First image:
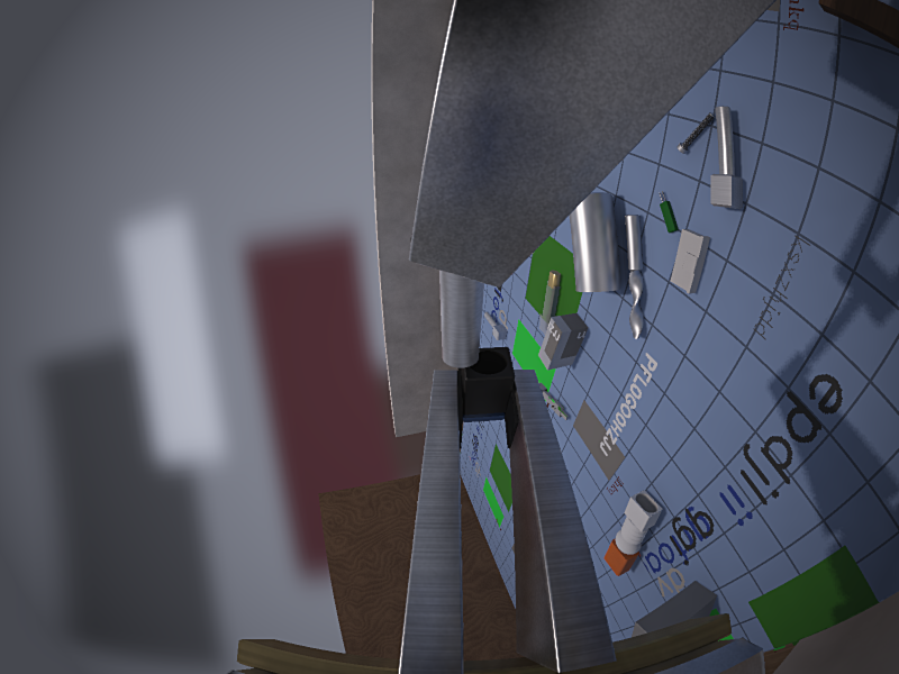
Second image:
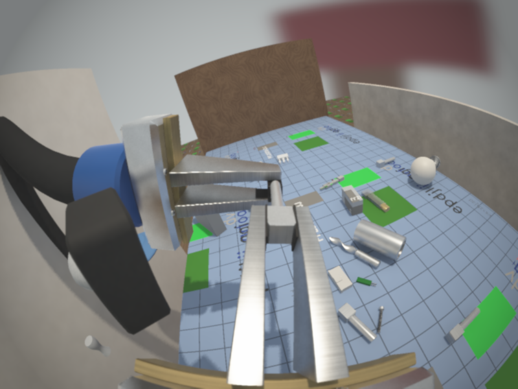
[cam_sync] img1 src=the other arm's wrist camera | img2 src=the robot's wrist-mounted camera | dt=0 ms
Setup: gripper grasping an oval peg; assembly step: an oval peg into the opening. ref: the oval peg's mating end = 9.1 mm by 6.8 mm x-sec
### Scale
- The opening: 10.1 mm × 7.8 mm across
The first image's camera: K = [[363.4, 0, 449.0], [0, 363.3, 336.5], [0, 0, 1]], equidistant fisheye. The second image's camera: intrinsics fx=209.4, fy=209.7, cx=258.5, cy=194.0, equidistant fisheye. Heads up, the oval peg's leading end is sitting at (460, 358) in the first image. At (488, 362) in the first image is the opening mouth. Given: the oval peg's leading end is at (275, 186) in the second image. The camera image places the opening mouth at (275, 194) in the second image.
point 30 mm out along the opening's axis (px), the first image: (499, 268)
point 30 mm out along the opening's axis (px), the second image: (277, 218)
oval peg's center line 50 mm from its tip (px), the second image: (280, 231)
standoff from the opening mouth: 2 mm
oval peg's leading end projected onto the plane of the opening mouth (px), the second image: (275, 185)
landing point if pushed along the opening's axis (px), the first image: (460, 363)
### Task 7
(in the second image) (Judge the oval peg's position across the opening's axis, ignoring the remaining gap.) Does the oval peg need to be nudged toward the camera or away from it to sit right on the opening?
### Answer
Away from it
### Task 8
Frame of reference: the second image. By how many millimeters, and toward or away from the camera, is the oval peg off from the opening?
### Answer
7 mm toward the camera.
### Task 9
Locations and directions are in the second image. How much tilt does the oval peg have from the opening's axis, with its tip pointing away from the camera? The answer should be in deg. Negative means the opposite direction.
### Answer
1
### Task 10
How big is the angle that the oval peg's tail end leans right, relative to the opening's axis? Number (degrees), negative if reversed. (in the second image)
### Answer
0
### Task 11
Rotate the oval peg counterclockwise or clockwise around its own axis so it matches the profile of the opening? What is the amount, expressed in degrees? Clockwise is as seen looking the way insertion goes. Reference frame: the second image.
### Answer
counterclockwise, 4°
